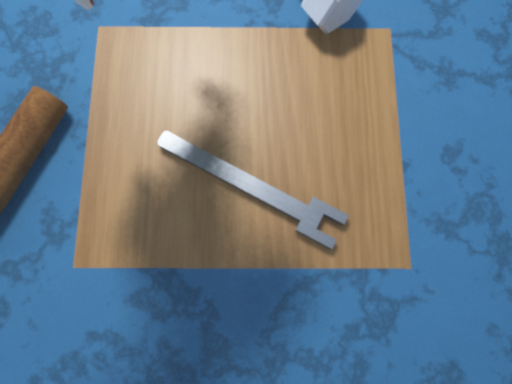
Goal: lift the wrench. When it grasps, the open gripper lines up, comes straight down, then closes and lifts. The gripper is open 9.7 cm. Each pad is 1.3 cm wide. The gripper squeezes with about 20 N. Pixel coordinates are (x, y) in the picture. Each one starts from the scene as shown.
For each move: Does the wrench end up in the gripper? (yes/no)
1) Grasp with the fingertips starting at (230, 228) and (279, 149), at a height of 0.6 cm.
yes
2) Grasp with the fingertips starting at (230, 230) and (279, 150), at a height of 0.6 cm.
yes
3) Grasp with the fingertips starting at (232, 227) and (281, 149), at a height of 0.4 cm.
yes
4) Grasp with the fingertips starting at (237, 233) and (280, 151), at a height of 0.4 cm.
yes
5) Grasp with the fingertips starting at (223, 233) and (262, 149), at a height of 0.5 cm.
yes
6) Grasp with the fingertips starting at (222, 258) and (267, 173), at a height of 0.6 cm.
yes
